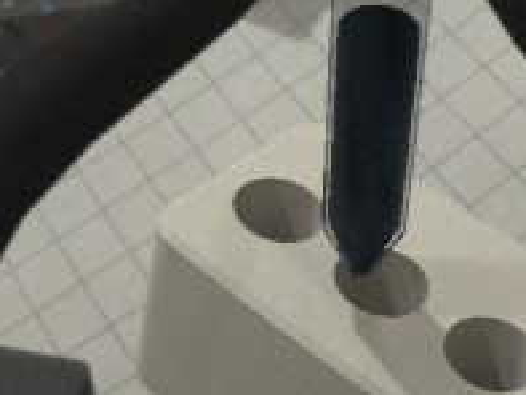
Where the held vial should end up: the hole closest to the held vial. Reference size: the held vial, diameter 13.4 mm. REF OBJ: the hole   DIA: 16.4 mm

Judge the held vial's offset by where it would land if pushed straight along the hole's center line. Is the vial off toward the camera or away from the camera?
toward the camera

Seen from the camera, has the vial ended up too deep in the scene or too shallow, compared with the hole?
Too shallow

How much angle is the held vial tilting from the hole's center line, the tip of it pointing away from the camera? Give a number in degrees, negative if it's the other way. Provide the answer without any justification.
5.7

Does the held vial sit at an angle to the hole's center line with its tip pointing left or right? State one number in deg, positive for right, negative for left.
8.6
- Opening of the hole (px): (381, 280)
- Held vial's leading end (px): (360, 270)
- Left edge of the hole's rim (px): (335, 265)
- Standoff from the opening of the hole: 3.2 mm
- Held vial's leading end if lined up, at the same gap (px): (386, 267)
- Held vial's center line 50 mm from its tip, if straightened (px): (438, 26)
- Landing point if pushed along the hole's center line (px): (355, 282)
